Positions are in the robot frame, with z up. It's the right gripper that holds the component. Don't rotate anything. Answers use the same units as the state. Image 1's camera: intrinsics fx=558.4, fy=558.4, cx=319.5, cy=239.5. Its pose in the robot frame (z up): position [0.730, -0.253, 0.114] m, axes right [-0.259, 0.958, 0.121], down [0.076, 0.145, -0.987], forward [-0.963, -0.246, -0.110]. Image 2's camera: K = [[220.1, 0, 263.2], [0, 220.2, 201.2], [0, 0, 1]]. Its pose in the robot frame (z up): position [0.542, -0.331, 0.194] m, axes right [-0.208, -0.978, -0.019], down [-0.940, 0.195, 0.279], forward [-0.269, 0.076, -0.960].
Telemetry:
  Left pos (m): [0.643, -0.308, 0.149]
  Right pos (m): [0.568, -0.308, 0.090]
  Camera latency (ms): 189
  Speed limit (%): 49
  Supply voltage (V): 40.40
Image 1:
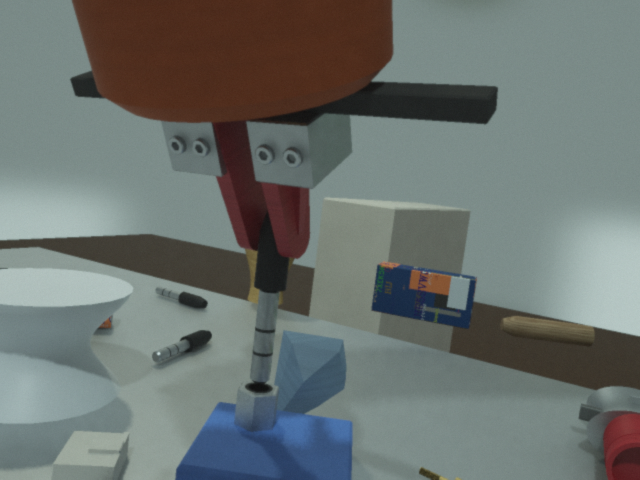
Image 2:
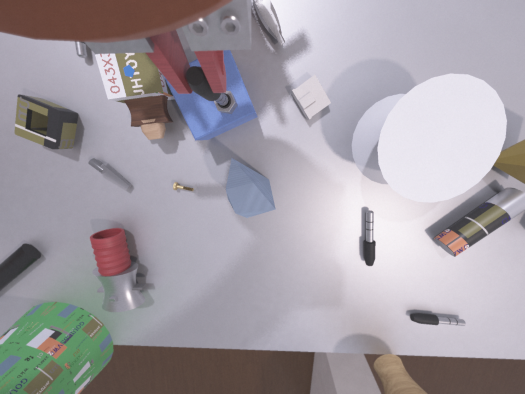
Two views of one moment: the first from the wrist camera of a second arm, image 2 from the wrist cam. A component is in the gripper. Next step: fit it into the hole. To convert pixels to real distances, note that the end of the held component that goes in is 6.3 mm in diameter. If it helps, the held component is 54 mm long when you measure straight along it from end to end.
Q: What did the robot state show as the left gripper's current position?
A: [0.643, -0.308, 0.149]
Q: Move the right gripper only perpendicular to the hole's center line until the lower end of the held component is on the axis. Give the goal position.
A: [0.568, -0.308, 0.090]
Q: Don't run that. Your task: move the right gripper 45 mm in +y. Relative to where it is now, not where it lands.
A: [0.000, 0.045, 0.000]
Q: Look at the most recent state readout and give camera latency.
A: 189 ms
